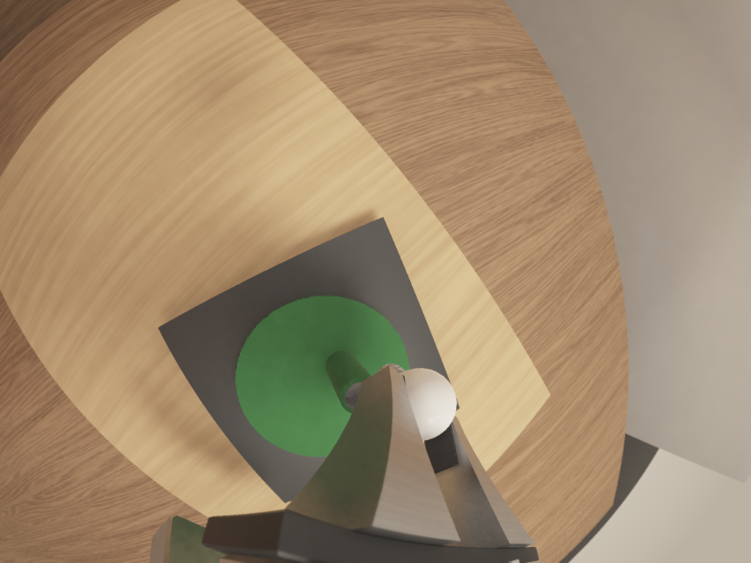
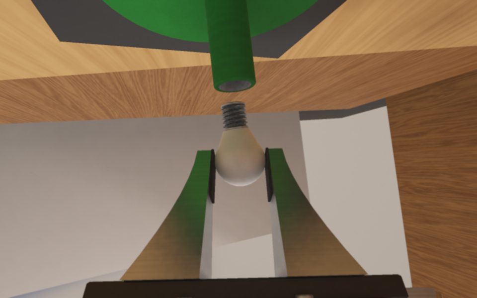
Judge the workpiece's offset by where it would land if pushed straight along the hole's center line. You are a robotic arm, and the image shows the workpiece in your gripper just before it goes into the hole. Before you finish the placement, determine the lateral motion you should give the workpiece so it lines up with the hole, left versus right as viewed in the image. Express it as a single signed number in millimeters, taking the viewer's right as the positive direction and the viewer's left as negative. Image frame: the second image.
+1.7 mm

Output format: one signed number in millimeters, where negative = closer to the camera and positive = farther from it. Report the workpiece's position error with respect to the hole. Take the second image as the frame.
13.4

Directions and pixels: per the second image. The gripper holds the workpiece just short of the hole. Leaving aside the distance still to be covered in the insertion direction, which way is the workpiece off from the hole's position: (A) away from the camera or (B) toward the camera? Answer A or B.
A
